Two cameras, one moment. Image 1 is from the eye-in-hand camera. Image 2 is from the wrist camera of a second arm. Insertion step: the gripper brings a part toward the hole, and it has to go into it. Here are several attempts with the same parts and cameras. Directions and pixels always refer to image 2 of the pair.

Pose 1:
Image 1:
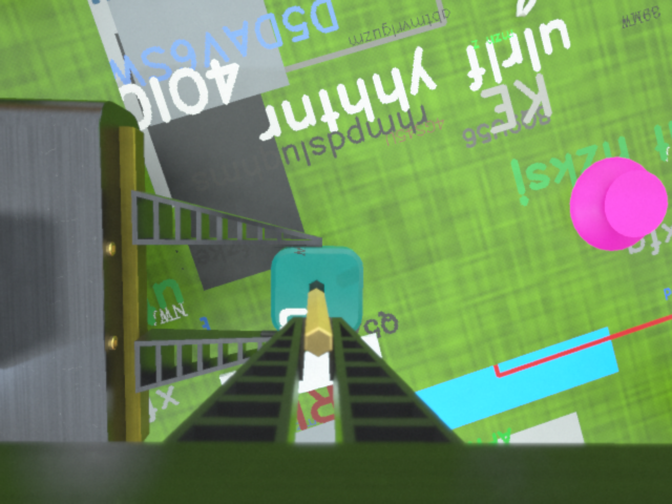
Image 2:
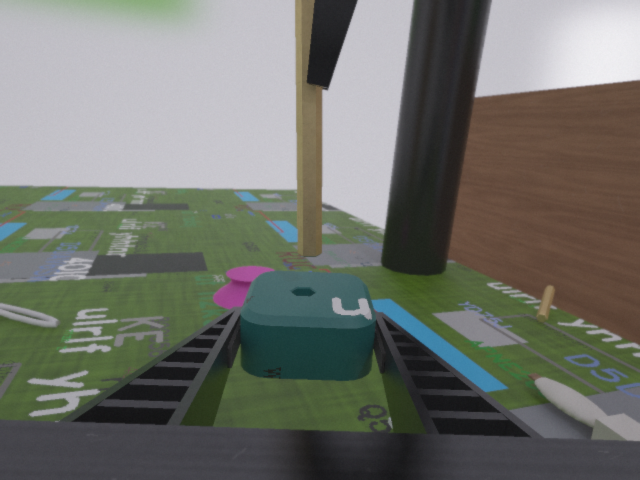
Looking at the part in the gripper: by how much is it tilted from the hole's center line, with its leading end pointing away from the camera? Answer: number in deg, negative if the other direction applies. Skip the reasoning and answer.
0
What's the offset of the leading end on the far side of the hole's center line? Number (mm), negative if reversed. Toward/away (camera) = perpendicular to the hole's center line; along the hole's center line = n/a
-0.2
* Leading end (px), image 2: x=309, y=254
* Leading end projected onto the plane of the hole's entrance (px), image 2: x=308, y=291
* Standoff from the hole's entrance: 10.7 mm

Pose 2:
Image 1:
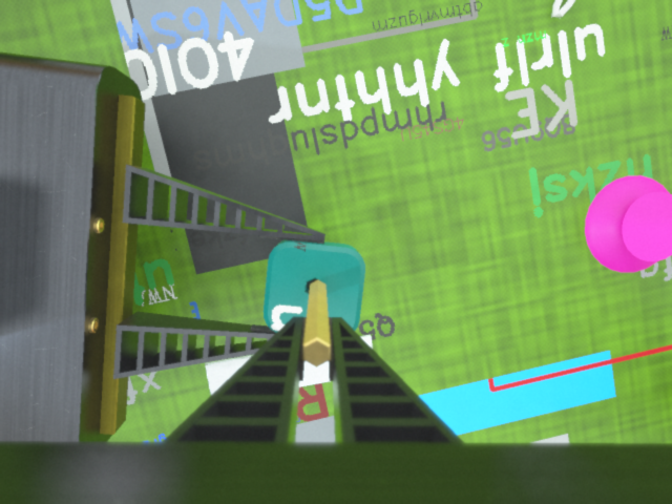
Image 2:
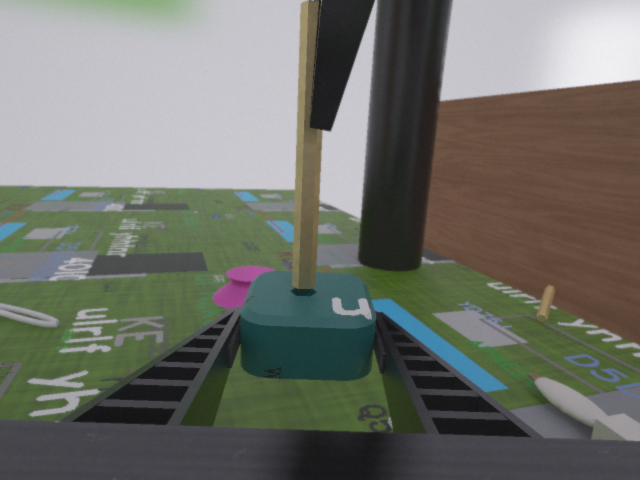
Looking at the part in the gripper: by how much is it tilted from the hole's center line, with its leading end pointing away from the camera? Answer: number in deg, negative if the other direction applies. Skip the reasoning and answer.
0
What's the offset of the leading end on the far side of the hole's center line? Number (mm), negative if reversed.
1.3
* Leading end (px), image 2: x=303, y=286
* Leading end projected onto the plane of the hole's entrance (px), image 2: x=303, y=289
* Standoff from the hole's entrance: 0.9 mm

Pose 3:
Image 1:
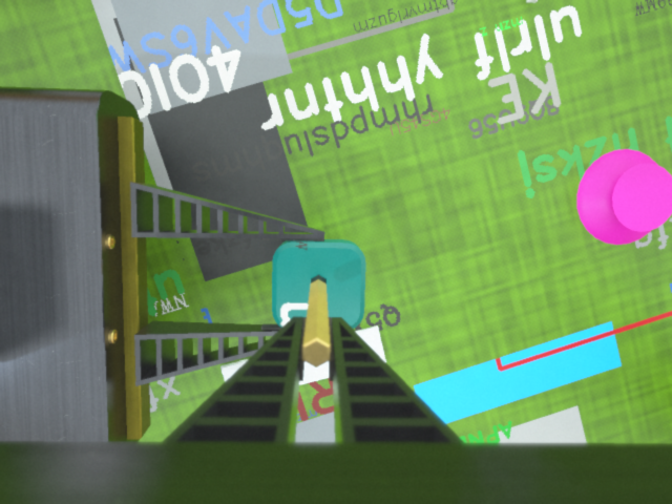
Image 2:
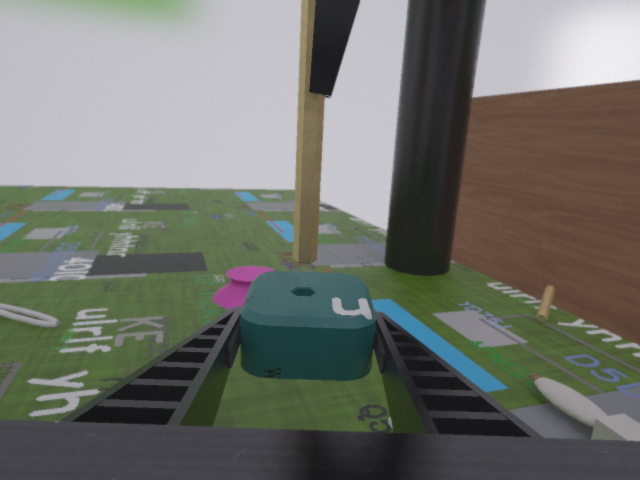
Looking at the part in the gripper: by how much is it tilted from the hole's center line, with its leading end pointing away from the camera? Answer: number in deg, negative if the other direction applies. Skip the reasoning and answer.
0
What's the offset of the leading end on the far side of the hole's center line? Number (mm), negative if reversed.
-0.1
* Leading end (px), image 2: x=304, y=260
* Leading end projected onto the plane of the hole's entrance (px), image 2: x=303, y=291
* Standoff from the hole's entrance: 8.9 mm

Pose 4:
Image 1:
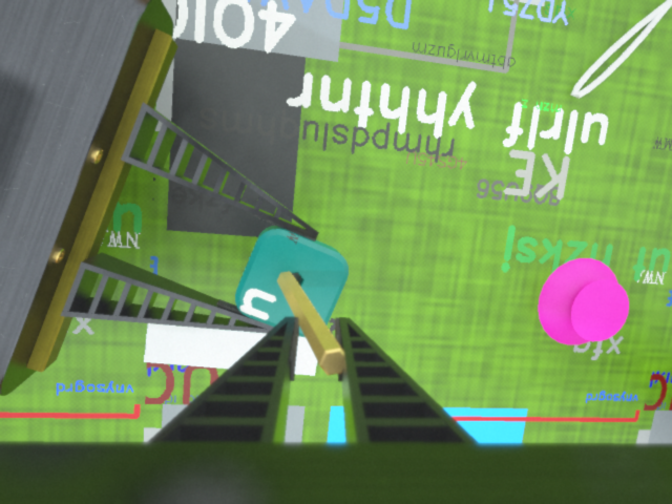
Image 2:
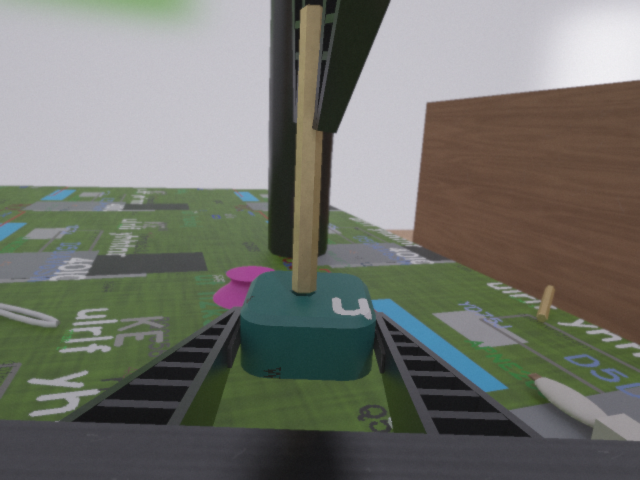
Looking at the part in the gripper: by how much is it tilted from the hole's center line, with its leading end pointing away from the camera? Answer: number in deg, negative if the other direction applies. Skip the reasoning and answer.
-8
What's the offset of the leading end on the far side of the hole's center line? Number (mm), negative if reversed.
-3.1
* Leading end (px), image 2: x=304, y=291
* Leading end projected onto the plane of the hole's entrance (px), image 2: x=303, y=295
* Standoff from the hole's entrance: 1.3 mm

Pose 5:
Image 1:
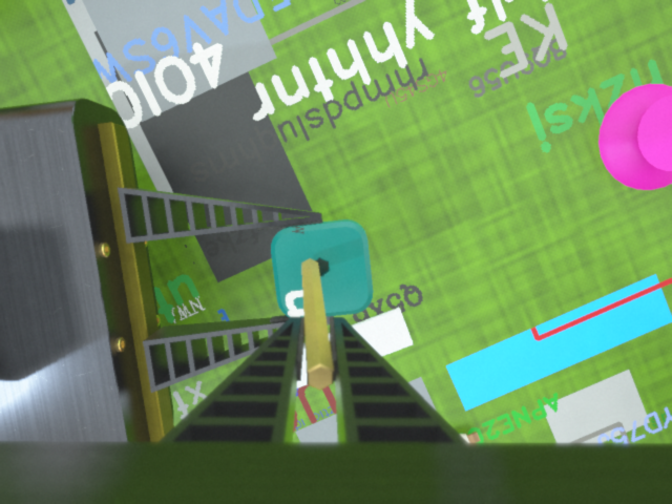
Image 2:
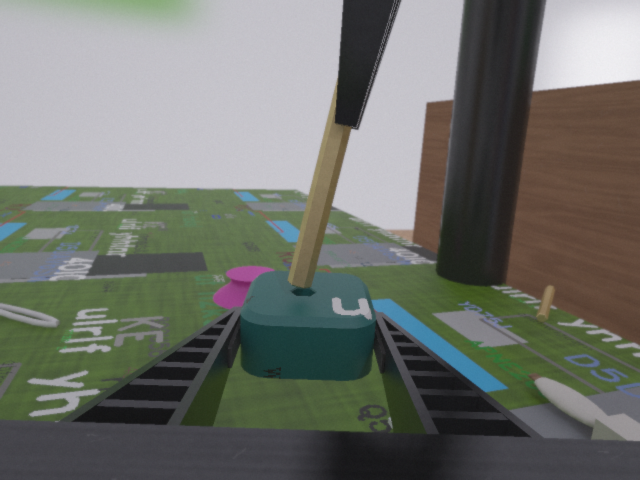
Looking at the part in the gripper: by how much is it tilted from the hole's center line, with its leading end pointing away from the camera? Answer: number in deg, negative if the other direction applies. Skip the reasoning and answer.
-5
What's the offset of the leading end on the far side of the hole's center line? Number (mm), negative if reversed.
-3.5
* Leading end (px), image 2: x=299, y=284
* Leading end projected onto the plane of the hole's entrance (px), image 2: x=298, y=296
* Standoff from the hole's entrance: 3.2 mm

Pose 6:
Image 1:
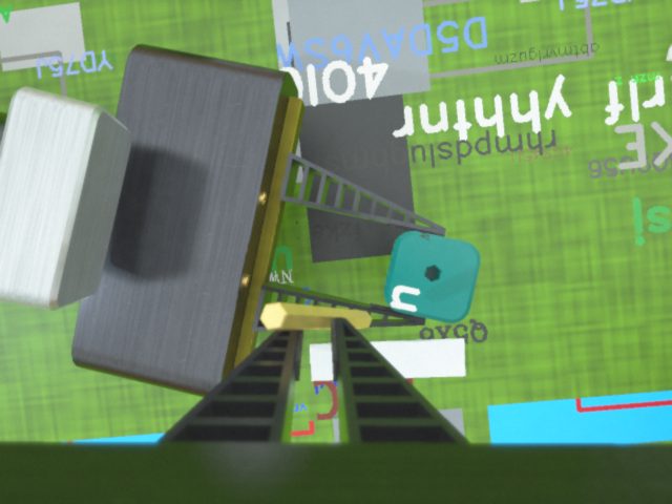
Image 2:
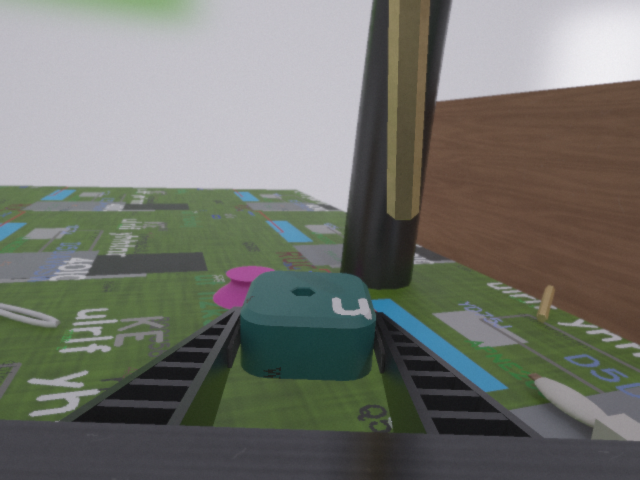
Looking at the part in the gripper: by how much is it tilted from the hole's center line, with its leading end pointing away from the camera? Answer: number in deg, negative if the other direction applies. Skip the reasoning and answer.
16
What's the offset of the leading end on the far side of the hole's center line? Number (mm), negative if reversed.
-21.8
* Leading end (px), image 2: x=402, y=214
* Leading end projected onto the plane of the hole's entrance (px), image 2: x=391, y=334
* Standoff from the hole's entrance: 27.6 mm
